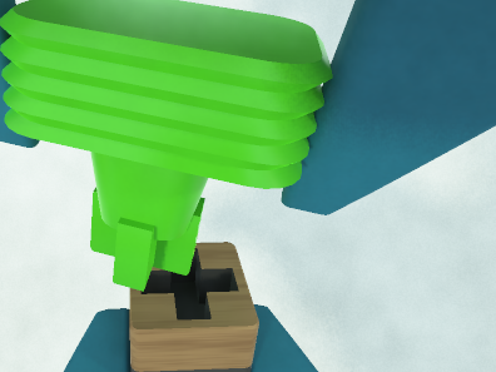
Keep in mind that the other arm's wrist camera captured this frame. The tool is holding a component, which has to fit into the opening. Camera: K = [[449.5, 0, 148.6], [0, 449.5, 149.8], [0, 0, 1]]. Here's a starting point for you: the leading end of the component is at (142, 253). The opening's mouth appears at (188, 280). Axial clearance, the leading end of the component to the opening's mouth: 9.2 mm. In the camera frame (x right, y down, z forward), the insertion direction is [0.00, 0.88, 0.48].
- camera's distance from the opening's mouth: 8.9 cm
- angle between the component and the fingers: 19 deg
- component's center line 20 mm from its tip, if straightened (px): (141, 153)
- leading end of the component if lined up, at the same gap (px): (190, 243)
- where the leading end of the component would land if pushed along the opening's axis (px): (142, 291)
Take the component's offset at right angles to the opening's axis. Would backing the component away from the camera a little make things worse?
No
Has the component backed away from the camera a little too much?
No
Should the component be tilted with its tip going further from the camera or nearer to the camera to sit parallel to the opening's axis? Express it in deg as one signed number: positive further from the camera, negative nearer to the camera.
0
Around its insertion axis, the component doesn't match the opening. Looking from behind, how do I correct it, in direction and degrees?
Counter-clockwise by 17°
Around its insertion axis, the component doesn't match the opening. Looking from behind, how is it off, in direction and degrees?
Clockwise by 17°
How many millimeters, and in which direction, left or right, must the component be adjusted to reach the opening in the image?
8.5 mm, right
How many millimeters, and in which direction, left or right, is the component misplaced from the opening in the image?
8.5 mm, left
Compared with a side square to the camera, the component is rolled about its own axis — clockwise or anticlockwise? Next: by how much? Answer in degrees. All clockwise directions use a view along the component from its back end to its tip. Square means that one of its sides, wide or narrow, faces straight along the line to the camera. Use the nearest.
10 deg clockwise
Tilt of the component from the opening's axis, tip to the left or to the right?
left
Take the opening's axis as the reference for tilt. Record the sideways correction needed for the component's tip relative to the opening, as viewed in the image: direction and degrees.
Right, 6°
